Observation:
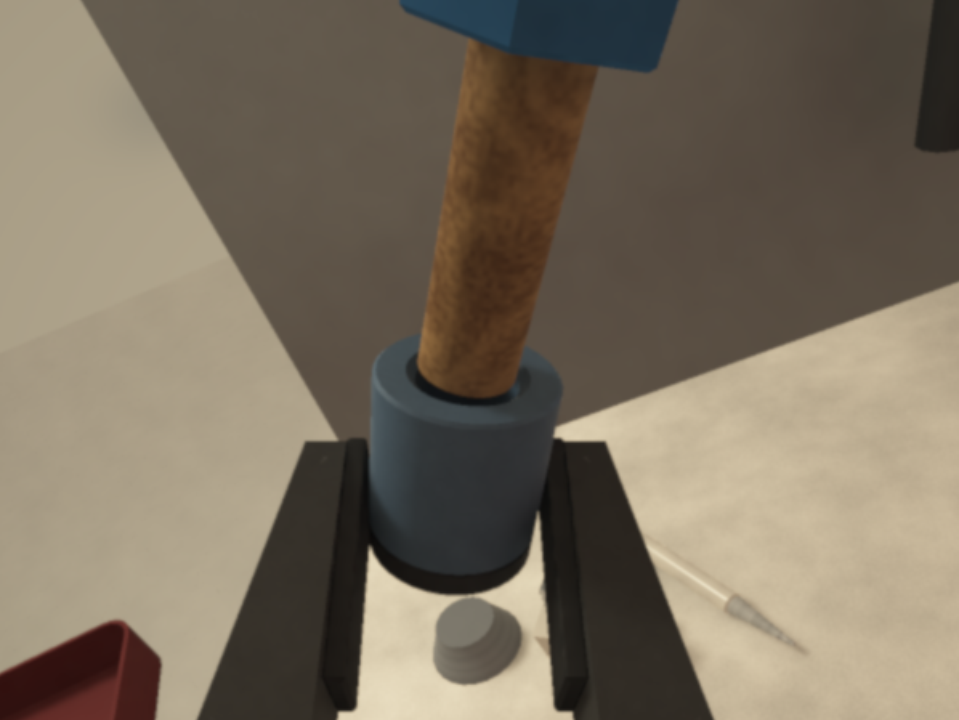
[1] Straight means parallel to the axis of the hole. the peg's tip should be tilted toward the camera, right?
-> yes
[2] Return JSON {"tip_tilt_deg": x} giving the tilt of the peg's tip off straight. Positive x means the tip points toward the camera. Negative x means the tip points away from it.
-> {"tip_tilt_deg": -3}
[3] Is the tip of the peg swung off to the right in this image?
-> No.
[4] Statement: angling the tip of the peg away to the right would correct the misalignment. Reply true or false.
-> true
